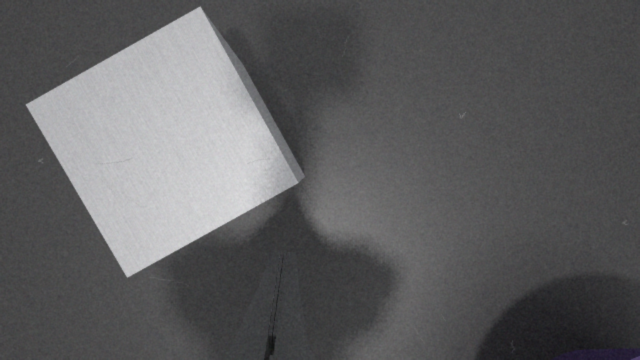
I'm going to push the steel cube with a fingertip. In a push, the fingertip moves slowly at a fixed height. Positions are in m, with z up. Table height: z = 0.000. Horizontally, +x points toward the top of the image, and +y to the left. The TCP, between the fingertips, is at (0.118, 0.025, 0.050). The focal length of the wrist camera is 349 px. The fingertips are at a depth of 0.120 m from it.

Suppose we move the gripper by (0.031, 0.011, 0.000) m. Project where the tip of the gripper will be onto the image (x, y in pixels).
(251, 170)

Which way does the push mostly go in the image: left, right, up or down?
up

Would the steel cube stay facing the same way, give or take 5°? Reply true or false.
false

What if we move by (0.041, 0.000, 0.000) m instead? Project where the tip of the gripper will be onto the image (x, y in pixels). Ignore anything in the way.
(283, 140)

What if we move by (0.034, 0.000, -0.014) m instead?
(287, 162)

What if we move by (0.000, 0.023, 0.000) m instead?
(218, 260)

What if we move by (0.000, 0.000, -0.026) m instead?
(290, 242)

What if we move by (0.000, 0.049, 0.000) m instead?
(141, 260)

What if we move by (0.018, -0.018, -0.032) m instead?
(332, 198)
